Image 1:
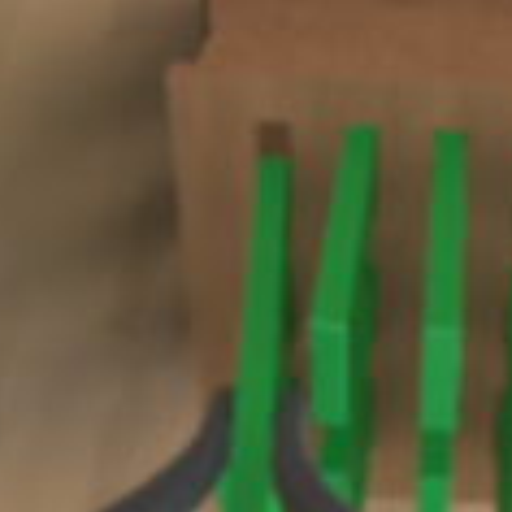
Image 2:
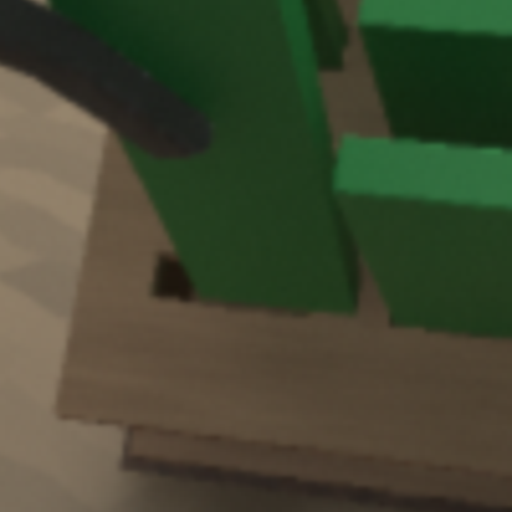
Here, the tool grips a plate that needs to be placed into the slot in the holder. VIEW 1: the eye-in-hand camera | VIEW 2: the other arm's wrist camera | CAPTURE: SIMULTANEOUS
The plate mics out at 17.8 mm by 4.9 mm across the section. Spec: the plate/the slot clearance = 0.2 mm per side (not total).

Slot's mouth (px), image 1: (274, 170)
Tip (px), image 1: (275, 200)
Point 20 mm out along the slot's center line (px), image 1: (255, 237)
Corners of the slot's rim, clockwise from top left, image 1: (256, 123), (287, 124), (290, 215), (261, 214)
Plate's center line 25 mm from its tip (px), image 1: (268, 292)
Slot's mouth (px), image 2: (233, 283)
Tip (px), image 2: (281, 287)
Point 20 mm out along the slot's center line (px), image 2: (196, 238)
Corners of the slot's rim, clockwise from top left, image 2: (160, 252), (314, 269), (308, 314), (152, 296)
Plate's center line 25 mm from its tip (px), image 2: (251, 206)
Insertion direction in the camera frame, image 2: [0.17, 0.33, 0.93]
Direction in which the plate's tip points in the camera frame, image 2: [0.13, 0.42, 0.90]
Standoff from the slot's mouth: 0.6 mm
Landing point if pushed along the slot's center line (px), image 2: (281, 288)
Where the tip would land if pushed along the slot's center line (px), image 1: (275, 198)

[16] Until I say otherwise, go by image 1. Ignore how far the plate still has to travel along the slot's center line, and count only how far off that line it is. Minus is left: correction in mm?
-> -1.5 mm

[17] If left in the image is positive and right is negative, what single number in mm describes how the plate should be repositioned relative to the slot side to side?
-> +1.5 mm

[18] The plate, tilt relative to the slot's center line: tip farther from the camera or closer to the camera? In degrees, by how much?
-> 0.2 degrees closer

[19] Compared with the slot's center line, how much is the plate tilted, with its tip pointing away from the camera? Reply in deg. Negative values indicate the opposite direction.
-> -0.2

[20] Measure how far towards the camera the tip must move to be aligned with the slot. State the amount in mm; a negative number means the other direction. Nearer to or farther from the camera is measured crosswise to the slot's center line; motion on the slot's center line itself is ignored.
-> 5.5

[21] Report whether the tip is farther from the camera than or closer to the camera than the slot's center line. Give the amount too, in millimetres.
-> 5.5 mm farther

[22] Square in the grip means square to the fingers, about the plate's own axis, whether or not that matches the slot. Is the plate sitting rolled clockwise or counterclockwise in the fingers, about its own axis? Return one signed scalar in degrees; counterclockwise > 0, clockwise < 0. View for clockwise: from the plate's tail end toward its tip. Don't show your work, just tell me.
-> 0.0

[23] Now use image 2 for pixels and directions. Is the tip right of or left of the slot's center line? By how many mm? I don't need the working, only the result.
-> 5.6 mm right

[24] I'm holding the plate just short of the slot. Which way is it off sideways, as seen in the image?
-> Right.
